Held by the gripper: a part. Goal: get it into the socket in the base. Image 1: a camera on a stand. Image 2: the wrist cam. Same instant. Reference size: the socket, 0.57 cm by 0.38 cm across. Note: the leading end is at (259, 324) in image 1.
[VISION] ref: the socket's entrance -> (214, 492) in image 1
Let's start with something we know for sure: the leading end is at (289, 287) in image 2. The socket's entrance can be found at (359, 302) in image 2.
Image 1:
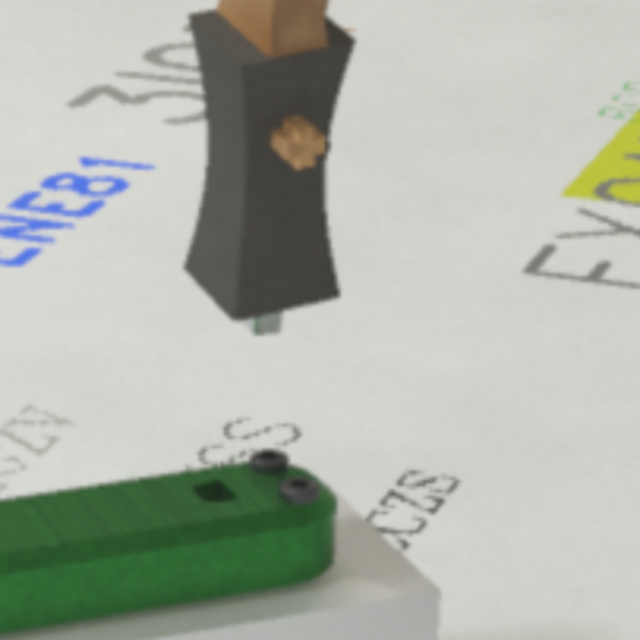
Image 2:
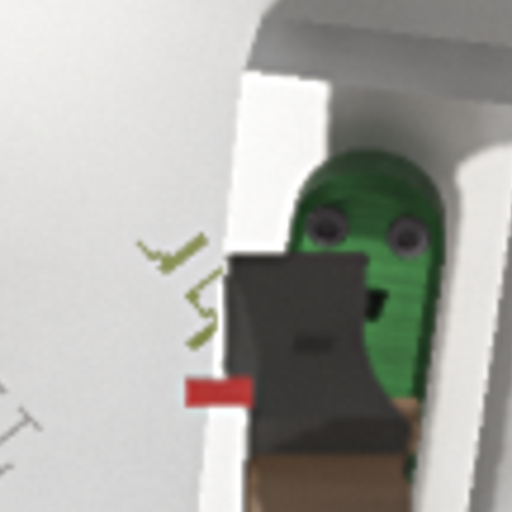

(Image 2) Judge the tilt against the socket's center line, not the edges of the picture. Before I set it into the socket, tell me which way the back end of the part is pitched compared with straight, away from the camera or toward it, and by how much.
Away from the camera by 3°
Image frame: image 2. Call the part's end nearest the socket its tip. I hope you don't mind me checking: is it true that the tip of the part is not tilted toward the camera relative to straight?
No
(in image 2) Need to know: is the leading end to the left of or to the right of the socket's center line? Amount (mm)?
Left, 6.8 mm
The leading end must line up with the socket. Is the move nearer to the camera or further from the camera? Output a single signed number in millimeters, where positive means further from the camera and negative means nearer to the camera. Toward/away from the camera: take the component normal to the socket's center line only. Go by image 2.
7.4
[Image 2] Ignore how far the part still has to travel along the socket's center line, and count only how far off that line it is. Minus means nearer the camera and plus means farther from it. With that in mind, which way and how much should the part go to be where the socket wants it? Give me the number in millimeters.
+7.4 mm
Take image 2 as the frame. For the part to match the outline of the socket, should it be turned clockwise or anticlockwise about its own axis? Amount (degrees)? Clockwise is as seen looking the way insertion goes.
Clockwise, 4°
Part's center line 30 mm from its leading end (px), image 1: (269, 65)
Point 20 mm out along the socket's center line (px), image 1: (216, 315)
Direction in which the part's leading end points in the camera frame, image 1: [0.02, 0.79, 0.61]
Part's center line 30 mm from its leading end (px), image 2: (320, 461)
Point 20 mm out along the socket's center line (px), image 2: (349, 391)
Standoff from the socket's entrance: 15.5 mm
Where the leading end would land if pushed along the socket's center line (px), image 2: (301, 224)
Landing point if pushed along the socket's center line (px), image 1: (256, 458)
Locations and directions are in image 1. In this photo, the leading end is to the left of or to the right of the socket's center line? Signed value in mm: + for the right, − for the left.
4.5
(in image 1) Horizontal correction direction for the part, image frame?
left
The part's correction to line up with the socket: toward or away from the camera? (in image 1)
Toward
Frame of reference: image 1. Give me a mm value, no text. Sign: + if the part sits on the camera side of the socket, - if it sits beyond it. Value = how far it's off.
-9.0
